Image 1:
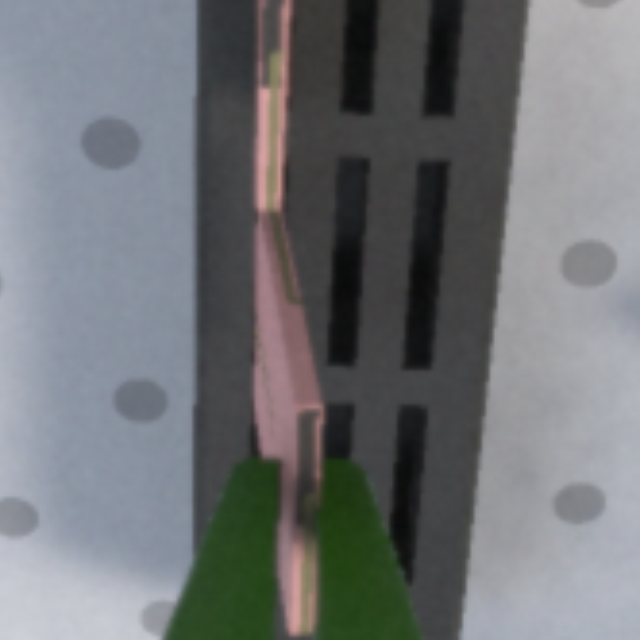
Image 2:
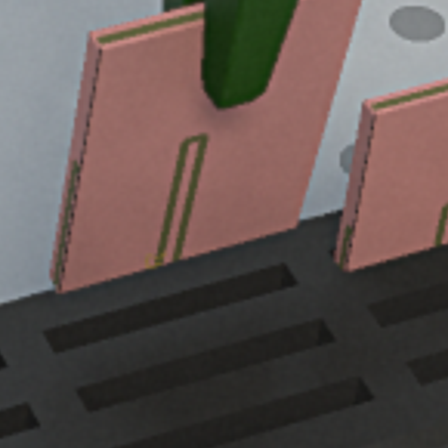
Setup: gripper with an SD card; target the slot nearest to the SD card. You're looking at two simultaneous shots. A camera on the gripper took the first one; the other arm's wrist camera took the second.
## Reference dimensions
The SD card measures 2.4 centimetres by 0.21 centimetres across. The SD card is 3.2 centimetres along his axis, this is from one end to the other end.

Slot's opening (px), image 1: [269, 262]
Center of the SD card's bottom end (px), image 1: [266, 307]
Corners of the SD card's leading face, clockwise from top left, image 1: [257, 200], [279, 199], [275, 406], [254, 407]
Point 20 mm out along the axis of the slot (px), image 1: [262, 382]
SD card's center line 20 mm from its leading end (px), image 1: [289, 434]
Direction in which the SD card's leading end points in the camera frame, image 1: [-0.12, -0.49, 0.86]
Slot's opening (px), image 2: [171, 307]
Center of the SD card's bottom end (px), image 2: [173, 252]
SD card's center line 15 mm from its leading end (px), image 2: [198, 144]
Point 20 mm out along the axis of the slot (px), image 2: [189, 148]
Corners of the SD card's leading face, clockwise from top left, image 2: [48, 277], [286, 211], [295, 228], [57, 295]
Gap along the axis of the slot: 7.3 mm
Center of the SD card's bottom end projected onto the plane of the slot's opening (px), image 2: [167, 308]
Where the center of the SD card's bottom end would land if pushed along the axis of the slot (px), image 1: [269, 265]

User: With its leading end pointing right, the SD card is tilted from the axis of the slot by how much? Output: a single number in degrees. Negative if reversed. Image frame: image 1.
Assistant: -7.5

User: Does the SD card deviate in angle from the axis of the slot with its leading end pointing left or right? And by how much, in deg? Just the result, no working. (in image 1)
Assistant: Left, 7.5°

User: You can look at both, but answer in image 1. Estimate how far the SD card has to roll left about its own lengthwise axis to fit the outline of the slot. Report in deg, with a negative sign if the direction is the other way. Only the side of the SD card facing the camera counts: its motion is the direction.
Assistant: -0.6

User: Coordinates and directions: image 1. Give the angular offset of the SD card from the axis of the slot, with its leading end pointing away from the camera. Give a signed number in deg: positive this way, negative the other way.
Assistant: 0.8
